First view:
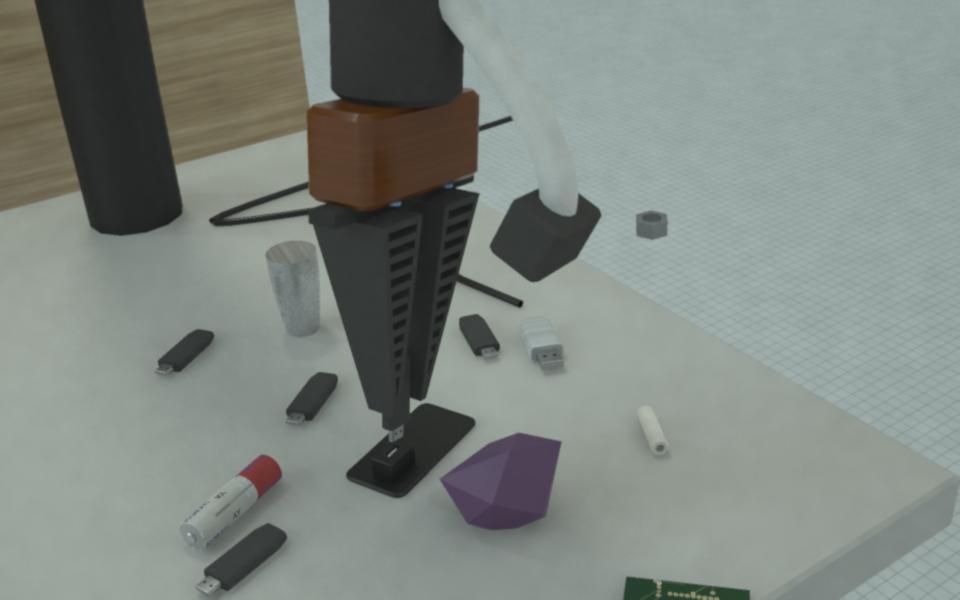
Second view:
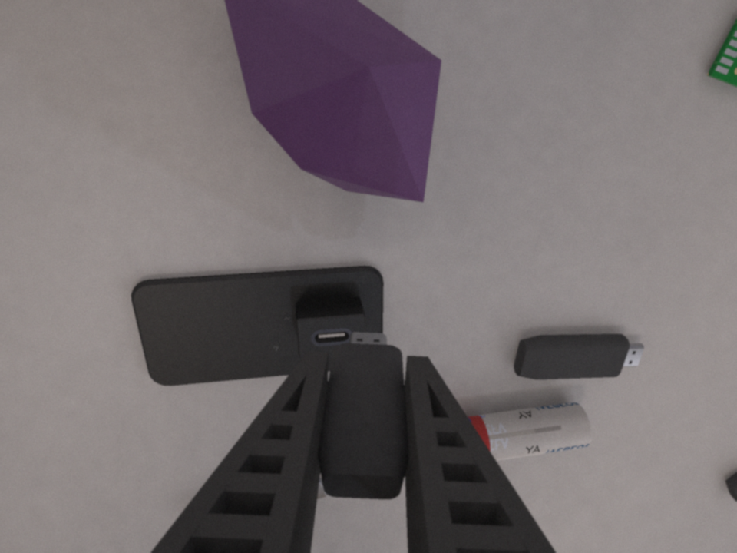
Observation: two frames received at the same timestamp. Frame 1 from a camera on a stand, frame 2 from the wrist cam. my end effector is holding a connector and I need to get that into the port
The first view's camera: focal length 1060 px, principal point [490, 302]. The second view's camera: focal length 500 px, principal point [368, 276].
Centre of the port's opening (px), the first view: [392, 450]
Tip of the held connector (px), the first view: [396, 438]
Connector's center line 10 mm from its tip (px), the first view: [396, 417]
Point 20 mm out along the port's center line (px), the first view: [388, 414]
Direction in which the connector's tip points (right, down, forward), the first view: [-0.03, 0.93, 0.36]
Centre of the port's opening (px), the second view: [332, 337]
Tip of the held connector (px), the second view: [368, 336]
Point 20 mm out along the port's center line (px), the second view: [339, 386]
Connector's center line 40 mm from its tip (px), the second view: [362, 482]
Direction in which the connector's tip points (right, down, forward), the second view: [0.02, -0.45, 0.89]
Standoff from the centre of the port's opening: 15 mm
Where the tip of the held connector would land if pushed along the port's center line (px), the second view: [359, 304]
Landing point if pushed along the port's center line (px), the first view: [399, 465]
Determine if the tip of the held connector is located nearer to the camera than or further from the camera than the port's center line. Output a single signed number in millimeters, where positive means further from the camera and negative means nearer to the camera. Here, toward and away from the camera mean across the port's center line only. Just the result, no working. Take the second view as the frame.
-8
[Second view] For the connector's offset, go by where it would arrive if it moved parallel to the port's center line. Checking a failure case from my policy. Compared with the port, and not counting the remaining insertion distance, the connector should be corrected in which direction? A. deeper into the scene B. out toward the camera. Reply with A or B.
A
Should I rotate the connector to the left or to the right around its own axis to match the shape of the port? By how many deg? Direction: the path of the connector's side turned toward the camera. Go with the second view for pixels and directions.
Left, 2°
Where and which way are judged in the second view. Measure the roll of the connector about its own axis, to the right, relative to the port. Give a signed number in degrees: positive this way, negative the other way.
2
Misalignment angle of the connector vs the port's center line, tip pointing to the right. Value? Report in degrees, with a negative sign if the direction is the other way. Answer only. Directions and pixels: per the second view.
10
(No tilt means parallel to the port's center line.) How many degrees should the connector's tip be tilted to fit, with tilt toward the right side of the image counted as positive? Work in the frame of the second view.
-10°
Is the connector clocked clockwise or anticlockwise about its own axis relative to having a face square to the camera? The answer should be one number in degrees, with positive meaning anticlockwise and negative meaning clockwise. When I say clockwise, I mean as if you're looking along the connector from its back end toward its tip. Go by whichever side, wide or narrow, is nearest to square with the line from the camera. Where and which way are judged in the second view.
0
